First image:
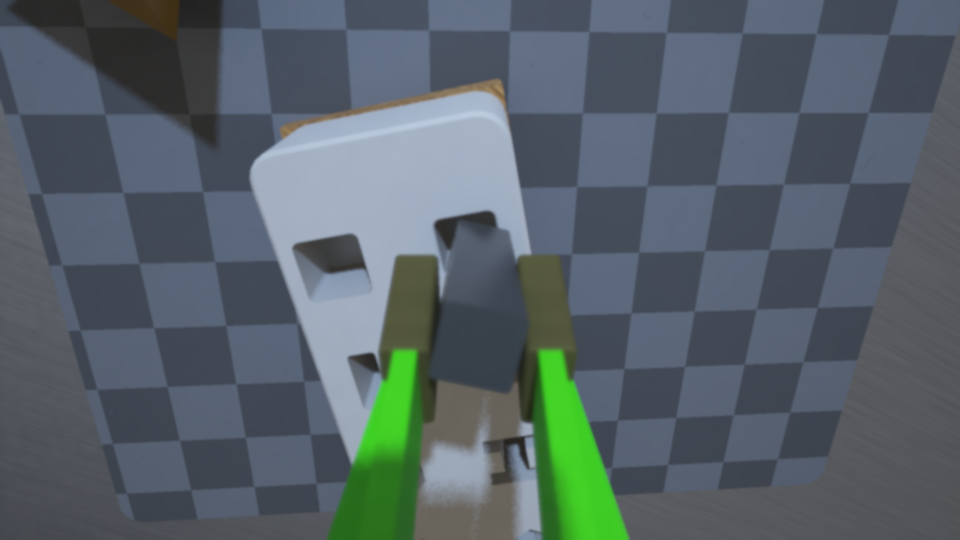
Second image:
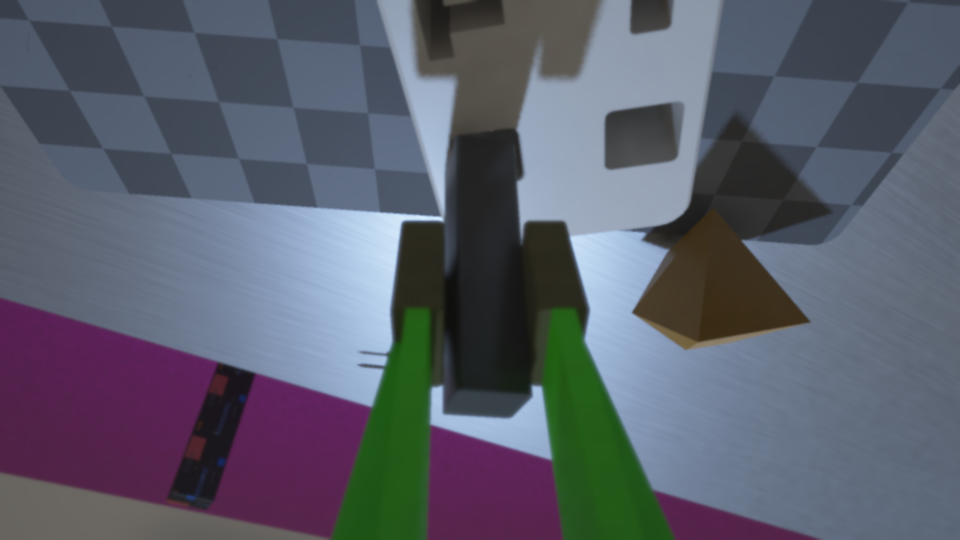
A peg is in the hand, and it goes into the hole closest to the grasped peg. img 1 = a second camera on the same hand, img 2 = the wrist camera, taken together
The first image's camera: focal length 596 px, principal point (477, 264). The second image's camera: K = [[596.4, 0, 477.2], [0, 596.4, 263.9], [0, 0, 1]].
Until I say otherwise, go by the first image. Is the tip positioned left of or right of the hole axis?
right
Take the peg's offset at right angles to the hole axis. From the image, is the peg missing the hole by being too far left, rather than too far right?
No
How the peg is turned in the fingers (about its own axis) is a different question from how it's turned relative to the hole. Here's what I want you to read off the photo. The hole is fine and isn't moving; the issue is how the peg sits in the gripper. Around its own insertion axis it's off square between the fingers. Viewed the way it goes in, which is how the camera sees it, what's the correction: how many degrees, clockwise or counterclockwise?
12.9 degrees counterclockwise
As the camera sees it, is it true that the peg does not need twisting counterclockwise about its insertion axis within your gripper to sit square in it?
No
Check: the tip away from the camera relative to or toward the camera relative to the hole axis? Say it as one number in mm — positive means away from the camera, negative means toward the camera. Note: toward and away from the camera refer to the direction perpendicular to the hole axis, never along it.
1.1
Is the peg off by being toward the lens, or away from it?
Away from the lens, 1.1 mm.
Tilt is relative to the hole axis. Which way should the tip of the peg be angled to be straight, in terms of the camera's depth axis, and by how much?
Toward the camera, 7.5°
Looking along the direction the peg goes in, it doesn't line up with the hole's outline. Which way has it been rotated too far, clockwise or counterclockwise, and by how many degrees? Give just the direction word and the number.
clockwise 23.8
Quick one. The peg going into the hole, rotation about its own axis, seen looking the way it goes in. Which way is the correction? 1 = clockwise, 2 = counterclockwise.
2
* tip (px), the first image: (478, 250)
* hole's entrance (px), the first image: (468, 244)
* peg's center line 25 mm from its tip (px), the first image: (478, 278)
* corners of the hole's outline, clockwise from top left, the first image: (432, 221), (493, 210), (504, 267), (445, 277)
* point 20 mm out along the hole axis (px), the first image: (467, 275)
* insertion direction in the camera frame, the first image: [0.00, -0.41, 0.91]
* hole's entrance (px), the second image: (488, 159)
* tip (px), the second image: (478, 159)
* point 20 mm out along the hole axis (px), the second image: (492, 215)
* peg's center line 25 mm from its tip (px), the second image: (481, 241)
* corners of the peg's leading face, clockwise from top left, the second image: (456, 133), (515, 143), (498, 181), (443, 173)
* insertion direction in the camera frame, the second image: [-0.03, -0.77, 0.63]
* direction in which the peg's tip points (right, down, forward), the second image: [-0.02, -0.85, 0.53]
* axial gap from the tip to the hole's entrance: 1.2 mm
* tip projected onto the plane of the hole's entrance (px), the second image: (478, 155)
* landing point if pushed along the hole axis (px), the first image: (478, 248)
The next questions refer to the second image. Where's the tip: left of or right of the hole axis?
left
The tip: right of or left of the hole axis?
left
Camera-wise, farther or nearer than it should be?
Nearer
